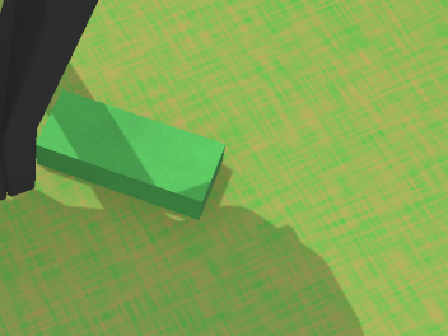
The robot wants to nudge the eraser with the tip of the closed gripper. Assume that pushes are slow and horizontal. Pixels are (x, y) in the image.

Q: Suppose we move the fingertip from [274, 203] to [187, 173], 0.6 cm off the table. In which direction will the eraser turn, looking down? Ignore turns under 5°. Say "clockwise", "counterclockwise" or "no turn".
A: no turn
